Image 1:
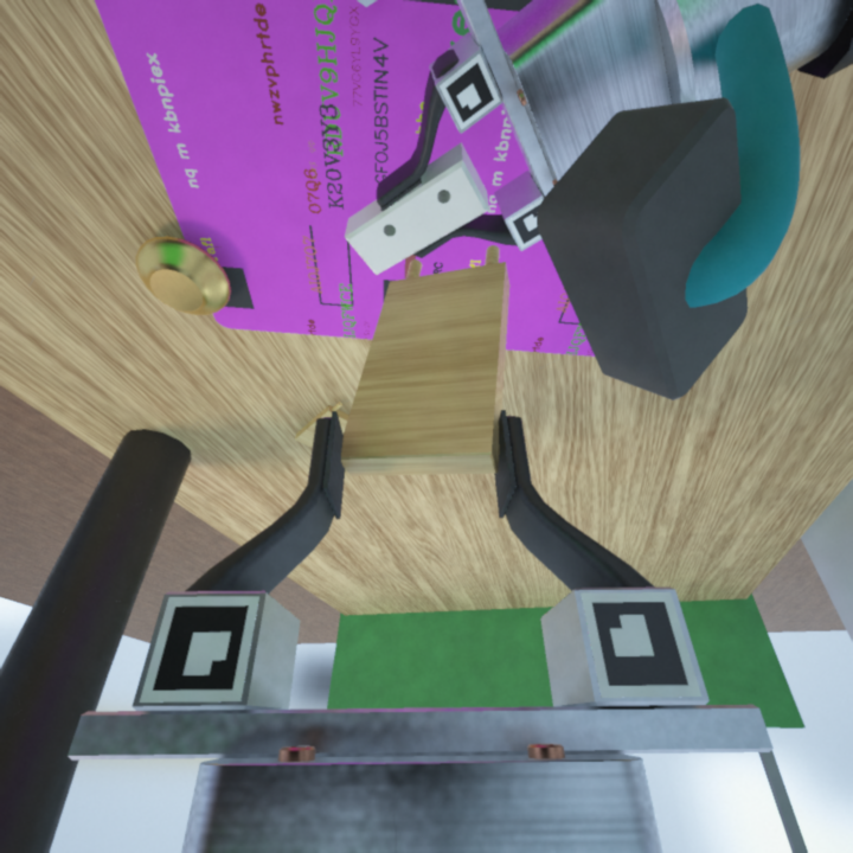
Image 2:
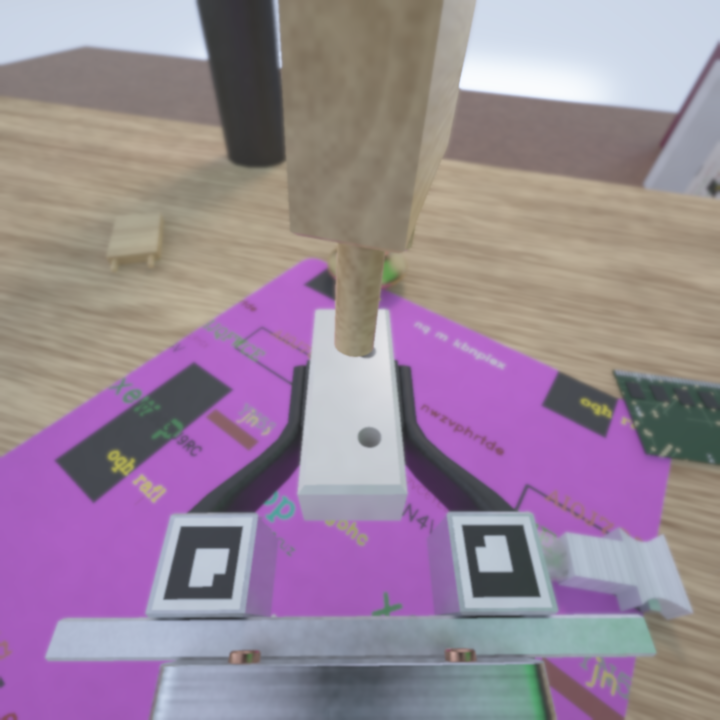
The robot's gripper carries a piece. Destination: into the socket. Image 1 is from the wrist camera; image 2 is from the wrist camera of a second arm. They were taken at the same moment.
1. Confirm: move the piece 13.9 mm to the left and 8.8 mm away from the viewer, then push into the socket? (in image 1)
Not yet. Swing the piece's tail end 7° to the right, pivoting on its tip. Twist it 16° anticlockwise, as seen from its tail end. Then make that move, and slide it straight in.

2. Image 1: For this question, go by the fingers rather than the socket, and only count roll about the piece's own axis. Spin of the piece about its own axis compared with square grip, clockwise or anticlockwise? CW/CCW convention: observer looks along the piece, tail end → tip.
Anticlockwise
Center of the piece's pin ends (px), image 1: (453, 257)
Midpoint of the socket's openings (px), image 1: (415, 214)
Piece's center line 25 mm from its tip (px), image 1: (444, 307)
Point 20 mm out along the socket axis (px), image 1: (414, 242)
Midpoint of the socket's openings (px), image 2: (367, 390)
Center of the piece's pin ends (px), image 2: (380, 288)
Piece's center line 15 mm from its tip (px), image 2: (395, 160)
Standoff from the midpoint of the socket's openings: 42.6 mm
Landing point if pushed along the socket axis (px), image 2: (369, 450)
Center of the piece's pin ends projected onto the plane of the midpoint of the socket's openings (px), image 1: (451, 192)

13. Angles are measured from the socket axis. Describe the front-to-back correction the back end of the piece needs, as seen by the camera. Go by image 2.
Leaning toward the camera

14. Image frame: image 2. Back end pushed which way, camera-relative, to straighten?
Toward the camera.
